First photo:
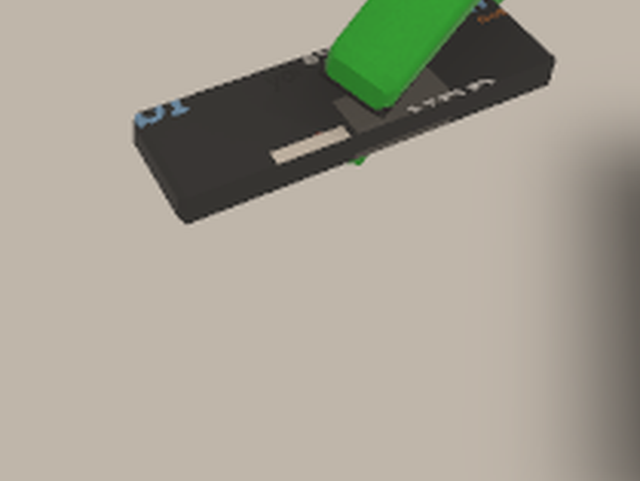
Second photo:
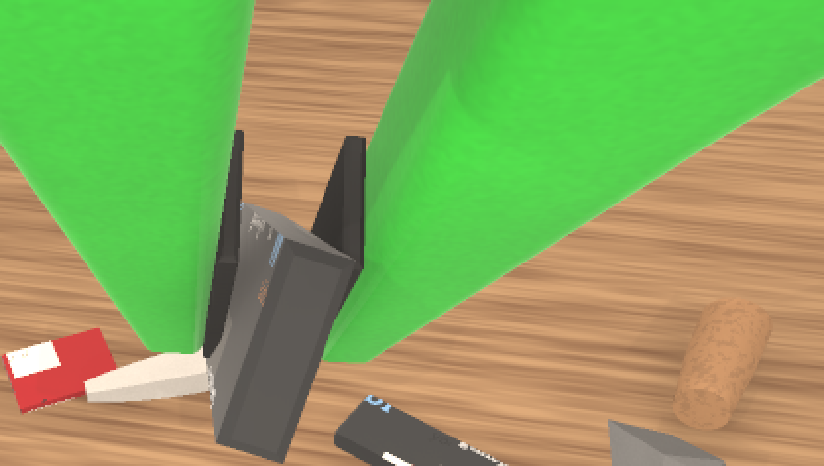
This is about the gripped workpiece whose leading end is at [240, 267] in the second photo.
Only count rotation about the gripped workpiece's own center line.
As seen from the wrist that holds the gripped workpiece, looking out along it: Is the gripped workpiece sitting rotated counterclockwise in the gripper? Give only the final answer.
No
